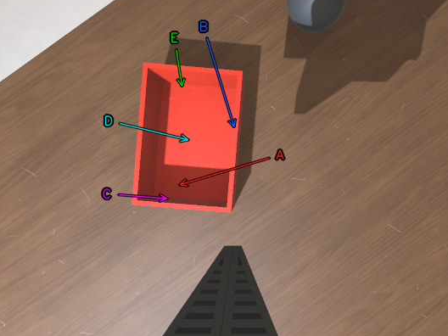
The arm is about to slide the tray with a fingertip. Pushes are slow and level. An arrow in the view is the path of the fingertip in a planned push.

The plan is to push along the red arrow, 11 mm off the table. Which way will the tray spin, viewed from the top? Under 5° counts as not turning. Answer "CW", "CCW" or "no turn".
CW
